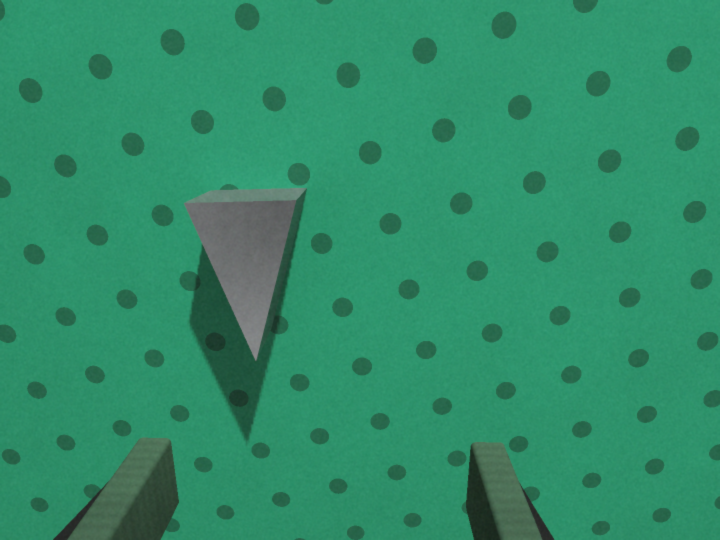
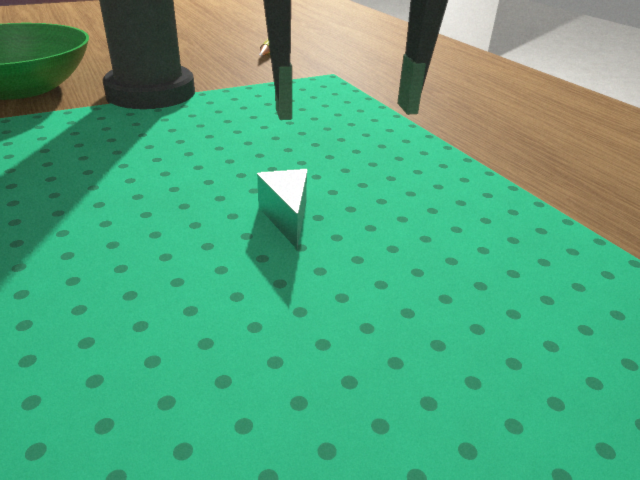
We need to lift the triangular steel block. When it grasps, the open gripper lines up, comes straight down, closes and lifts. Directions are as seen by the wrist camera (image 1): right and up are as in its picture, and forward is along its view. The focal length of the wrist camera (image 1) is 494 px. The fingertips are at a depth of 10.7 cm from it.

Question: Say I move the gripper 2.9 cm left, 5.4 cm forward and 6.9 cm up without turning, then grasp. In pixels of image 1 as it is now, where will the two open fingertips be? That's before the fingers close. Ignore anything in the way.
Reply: (149, 191) and (341, 192)

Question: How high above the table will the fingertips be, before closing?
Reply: 1.6 cm

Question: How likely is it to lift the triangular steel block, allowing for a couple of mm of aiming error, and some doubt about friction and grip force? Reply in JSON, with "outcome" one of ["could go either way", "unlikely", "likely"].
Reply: {"outcome": "likely"}
